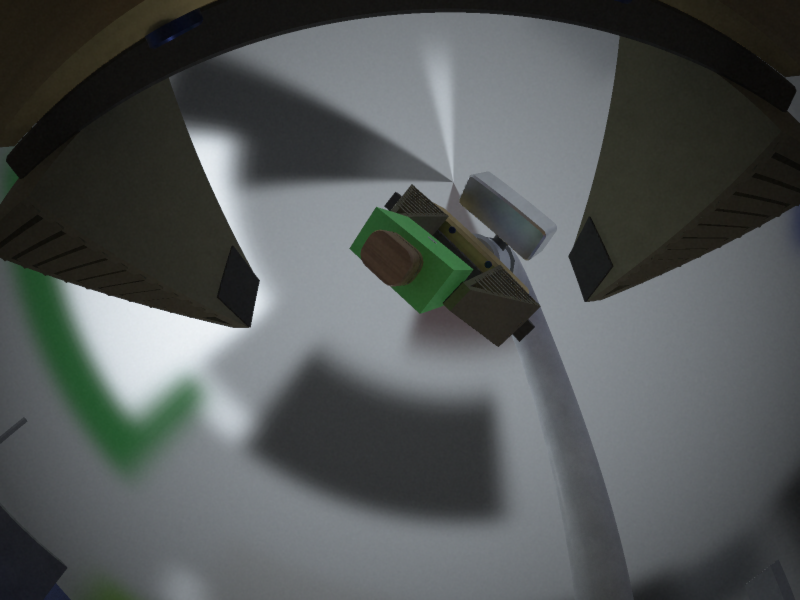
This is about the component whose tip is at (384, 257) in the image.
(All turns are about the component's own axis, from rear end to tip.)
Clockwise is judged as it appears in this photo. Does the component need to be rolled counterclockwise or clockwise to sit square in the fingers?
clockwise
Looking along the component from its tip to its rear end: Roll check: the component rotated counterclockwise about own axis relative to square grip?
yes
